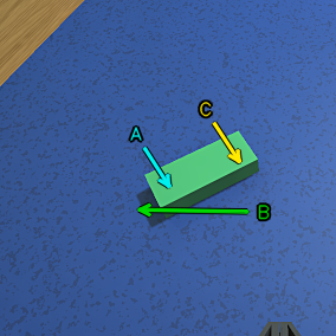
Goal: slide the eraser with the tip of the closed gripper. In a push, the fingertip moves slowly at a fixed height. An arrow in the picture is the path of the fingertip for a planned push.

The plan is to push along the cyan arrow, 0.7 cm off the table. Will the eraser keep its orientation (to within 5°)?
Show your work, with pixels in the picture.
The push goes from (145, 148) to (168, 185).
In the picture, it goes mostly down.
The center of mass is at (203, 173).
The push's line passes left of the center of mass.
Pushing down, left of the center of mass, turns it counterclockwise.
Answer: No.
